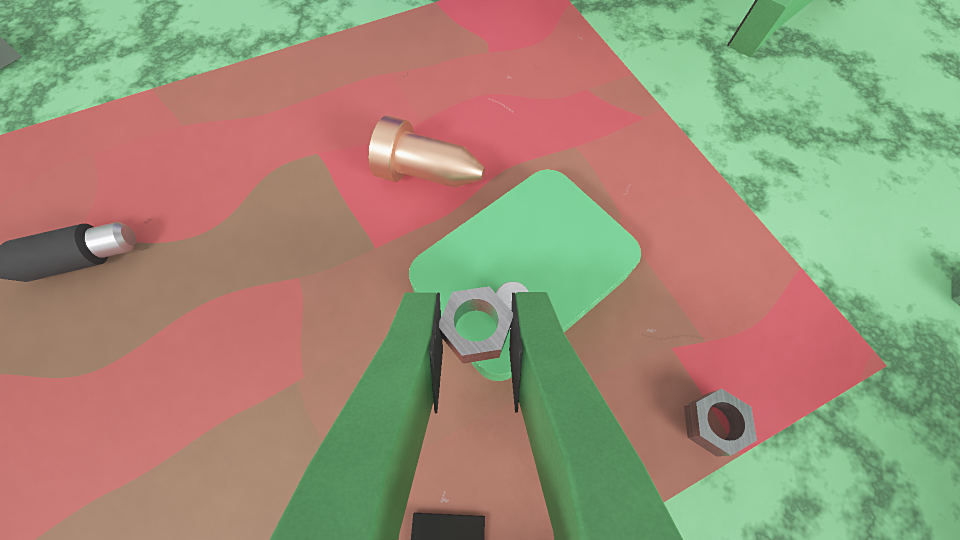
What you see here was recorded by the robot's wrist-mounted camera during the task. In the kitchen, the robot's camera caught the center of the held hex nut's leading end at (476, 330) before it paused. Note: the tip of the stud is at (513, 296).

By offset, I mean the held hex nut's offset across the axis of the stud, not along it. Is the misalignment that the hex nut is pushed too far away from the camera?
No
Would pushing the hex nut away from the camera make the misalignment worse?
No
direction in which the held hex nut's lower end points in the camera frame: [-0.01, 0.41, 0.91]
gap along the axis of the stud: 6.3 mm
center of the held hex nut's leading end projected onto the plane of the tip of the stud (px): (476, 336)
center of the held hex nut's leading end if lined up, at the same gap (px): (514, 289)
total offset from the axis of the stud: 18.3 mm
